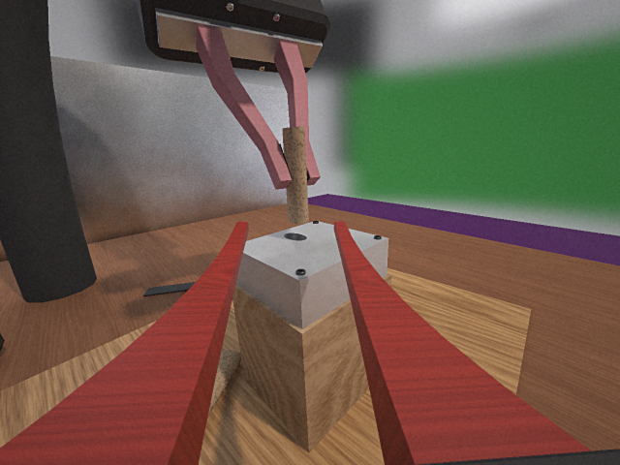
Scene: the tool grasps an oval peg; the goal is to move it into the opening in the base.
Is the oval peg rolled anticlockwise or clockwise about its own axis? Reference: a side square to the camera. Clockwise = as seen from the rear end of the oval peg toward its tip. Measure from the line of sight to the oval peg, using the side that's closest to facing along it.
anticlockwise
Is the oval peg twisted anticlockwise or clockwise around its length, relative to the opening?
clockwise
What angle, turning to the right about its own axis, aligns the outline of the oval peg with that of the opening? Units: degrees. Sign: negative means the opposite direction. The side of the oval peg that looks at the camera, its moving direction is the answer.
+14
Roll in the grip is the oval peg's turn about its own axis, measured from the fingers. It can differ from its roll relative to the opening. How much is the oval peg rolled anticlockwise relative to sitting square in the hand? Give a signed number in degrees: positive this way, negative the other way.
-2
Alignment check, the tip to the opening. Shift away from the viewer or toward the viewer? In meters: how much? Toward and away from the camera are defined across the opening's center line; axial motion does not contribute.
Unclear from this view: probably between 0.0010 m toward and 0.0100 m away. A closer look or another angle would help.
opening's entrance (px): (295, 236)
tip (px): (298, 220)
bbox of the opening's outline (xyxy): [283, 233, 306, 240]
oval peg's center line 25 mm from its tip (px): (296, 185)
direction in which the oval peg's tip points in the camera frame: [0.04, 0.95, 0.30]
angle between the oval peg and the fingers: 34 deg
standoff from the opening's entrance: 0.0131 m
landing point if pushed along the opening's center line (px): (299, 238)
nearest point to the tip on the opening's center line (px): (294, 219)
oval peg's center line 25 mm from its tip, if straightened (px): (296, 185)
